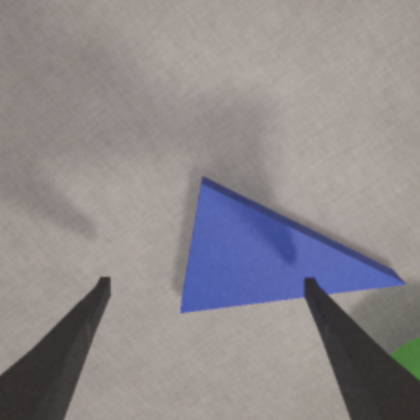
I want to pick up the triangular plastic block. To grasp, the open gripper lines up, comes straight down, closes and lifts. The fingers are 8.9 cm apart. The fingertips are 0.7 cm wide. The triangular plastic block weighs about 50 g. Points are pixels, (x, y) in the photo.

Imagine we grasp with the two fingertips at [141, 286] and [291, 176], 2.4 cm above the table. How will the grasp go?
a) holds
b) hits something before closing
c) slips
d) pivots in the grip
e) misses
e
